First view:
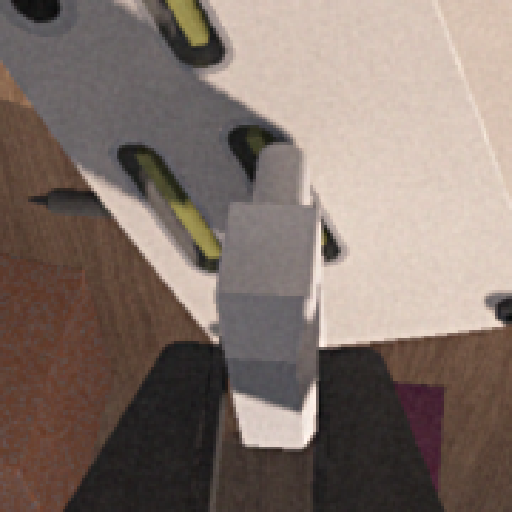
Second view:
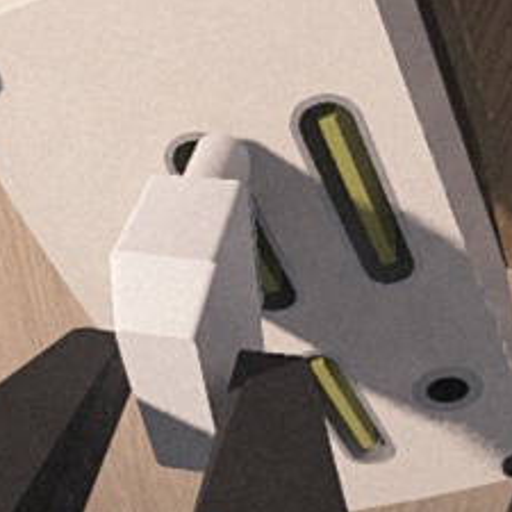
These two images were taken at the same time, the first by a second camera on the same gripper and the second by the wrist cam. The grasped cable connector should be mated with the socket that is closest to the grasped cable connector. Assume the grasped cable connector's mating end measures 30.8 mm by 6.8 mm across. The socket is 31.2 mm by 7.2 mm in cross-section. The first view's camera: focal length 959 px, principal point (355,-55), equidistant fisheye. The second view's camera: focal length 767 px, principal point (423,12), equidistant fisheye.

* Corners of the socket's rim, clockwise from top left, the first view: (218,129), (267,121), (347,258), (303,264)
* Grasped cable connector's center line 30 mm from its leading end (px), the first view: (268,399)

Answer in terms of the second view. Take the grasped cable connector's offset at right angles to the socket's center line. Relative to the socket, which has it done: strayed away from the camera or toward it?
toward

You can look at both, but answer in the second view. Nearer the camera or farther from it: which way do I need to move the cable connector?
Farther from it.

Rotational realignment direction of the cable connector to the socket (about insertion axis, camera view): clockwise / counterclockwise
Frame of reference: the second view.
counterclockwise
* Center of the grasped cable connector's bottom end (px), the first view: (288,215)
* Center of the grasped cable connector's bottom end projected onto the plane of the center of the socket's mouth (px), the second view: (233,222)
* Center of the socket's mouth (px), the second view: (237,232)
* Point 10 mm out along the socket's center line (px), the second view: (226,281)
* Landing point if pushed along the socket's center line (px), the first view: (289,207)
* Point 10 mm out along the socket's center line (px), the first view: (275,254)
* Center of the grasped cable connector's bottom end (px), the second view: (231,229)
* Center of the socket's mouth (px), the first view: (286,199)

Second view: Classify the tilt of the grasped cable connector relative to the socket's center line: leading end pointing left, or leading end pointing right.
Right

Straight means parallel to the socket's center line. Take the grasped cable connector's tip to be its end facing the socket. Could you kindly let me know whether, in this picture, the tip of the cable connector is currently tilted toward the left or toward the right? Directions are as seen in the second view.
The tip is tilted toward the right.
